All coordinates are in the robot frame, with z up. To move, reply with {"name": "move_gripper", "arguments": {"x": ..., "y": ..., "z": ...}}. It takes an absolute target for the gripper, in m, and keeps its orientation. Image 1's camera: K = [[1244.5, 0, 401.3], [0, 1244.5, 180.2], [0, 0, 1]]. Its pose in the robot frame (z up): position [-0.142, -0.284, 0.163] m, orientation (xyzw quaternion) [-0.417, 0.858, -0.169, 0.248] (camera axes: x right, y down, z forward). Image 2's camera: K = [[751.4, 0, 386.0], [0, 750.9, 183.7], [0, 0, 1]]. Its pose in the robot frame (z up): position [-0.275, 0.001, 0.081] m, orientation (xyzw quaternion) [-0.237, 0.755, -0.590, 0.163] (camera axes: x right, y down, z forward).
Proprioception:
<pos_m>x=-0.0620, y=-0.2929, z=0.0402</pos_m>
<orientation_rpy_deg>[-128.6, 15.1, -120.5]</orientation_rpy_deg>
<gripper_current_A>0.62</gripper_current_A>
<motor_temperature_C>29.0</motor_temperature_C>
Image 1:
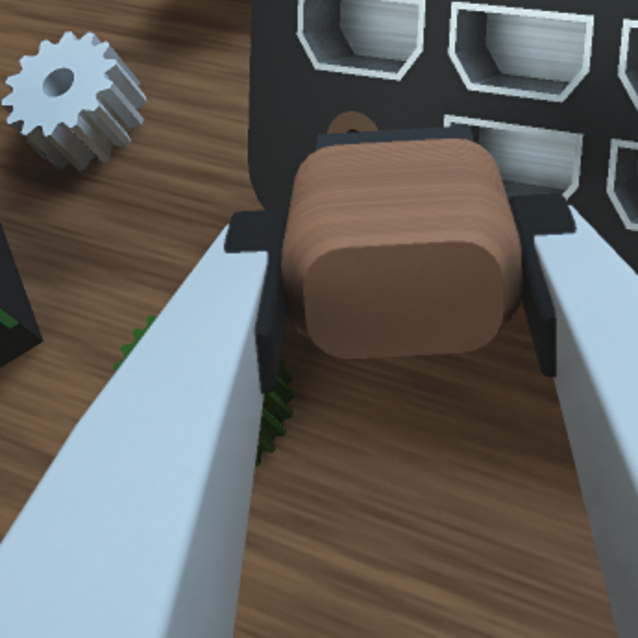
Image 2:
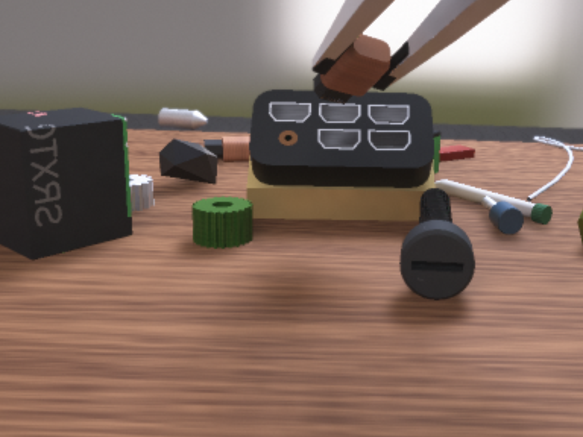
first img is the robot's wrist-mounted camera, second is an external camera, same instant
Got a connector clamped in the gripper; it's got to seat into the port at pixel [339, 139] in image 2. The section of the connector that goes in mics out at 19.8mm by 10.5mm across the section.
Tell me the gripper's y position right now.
-0.2929 m

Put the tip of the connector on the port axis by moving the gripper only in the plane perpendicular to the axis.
{"name": "move_gripper", "arguments": {"x": -0.0679, "y": -0.2924, "z": 0.0367}}

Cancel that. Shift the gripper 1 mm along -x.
{"name": "move_gripper", "arguments": {"x": -0.0630, "y": -0.2929, "z": 0.0402}}
